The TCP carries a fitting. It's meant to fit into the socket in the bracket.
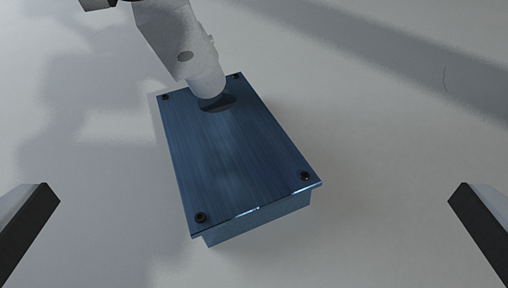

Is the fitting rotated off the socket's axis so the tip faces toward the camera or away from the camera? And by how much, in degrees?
Away, 16°

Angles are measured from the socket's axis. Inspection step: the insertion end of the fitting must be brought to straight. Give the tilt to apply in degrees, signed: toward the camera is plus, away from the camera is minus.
16°

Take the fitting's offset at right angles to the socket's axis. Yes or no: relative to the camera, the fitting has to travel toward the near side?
Yes

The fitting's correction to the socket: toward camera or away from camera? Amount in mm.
Toward camera, 6 mm.

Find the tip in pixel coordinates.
x=209, y=84

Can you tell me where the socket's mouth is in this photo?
x=216, y=100

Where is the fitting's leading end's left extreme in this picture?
x=193, y=90

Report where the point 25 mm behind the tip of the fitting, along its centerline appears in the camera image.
x=192, y=53

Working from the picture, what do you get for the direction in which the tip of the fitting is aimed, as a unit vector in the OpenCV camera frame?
[0.19, 0.42, 0.89]

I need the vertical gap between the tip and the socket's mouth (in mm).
8 mm

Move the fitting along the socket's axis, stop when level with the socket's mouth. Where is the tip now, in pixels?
x=211, y=95

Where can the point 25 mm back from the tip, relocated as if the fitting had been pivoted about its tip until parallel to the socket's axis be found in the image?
x=199, y=43
